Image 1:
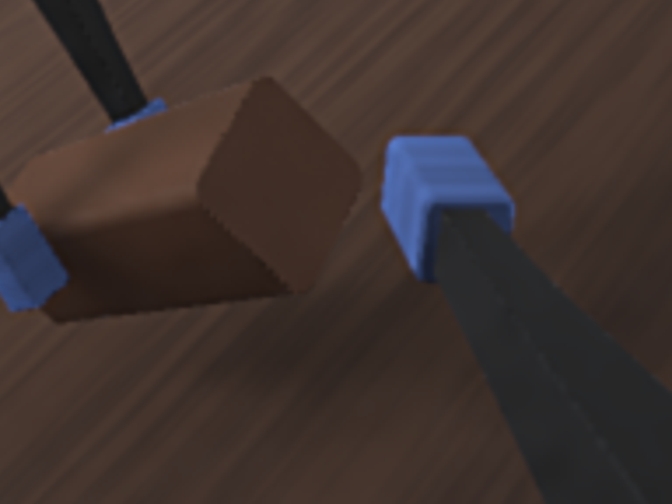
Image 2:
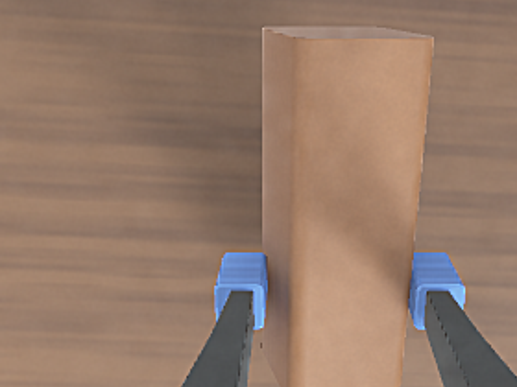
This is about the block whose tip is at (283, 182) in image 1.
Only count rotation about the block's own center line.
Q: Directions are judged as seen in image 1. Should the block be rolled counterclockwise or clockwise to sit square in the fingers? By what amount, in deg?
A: 17.6° clockwise
